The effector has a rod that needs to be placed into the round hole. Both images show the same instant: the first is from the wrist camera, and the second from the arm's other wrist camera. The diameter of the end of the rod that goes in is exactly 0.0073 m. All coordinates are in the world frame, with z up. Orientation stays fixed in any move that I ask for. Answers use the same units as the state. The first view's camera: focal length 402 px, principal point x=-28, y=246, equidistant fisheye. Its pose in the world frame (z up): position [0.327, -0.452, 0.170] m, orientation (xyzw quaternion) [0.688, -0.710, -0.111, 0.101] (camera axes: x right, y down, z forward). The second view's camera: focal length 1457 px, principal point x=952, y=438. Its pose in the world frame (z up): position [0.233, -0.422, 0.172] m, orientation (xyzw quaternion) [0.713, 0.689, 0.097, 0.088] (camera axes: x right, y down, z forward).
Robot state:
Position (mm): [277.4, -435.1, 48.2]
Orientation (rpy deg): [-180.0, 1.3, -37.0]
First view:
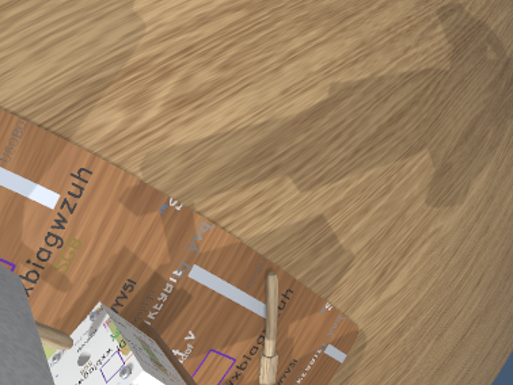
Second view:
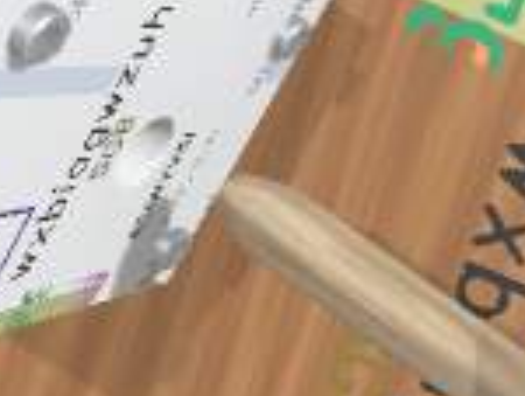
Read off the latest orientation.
[-180.0, 1.3, -37.0]
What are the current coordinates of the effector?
[277.4, -435.1, 48.2]
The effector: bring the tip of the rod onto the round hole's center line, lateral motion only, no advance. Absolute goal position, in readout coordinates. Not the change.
[277.4, -435.1, 52.2]
